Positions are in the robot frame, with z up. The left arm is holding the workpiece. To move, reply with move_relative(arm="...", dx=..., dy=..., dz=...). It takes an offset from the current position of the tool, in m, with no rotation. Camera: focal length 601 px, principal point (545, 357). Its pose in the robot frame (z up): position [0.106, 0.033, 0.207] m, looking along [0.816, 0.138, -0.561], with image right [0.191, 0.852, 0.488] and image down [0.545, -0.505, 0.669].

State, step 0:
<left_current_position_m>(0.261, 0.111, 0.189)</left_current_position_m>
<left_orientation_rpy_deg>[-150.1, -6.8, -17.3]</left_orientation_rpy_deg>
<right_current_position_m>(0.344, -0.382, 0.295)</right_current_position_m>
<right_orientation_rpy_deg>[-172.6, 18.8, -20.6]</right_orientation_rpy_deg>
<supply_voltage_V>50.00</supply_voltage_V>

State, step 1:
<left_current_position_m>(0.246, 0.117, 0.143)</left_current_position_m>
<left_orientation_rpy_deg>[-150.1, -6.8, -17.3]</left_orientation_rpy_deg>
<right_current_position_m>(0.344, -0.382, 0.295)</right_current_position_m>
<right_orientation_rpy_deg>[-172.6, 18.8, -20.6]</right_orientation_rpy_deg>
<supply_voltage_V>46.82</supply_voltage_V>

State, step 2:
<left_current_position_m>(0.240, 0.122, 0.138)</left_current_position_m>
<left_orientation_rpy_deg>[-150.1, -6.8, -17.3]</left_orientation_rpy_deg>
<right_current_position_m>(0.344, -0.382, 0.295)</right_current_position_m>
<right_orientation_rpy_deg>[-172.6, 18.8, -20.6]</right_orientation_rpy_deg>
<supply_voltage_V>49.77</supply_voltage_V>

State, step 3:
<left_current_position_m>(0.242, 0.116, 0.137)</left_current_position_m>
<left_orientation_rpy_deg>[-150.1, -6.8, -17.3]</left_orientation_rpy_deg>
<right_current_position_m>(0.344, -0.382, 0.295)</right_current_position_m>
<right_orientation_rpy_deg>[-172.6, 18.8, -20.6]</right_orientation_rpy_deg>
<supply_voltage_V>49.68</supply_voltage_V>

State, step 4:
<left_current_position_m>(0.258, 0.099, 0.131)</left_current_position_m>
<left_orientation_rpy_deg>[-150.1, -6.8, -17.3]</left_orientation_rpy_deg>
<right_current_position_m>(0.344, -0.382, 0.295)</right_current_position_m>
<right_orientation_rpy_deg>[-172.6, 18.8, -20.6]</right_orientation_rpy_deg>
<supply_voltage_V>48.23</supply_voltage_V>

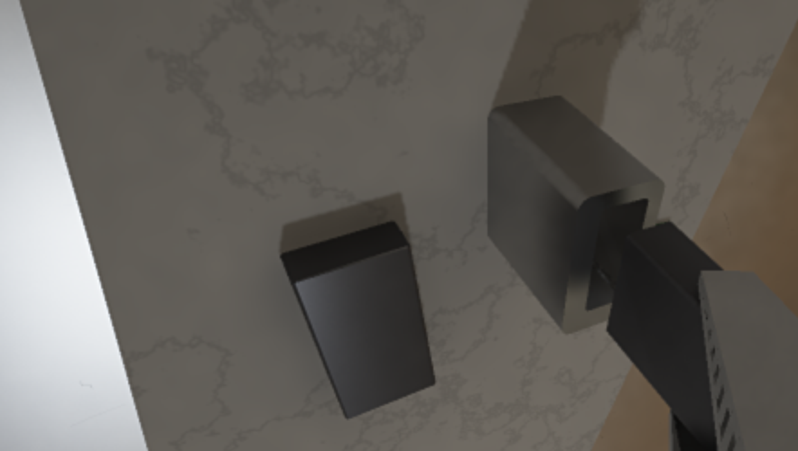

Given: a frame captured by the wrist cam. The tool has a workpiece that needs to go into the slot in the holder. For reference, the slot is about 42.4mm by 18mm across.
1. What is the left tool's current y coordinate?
0.099

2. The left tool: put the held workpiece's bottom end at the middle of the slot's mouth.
move_relative(arm="left", dx=0.000, dy=0.000, dz=-0.012)
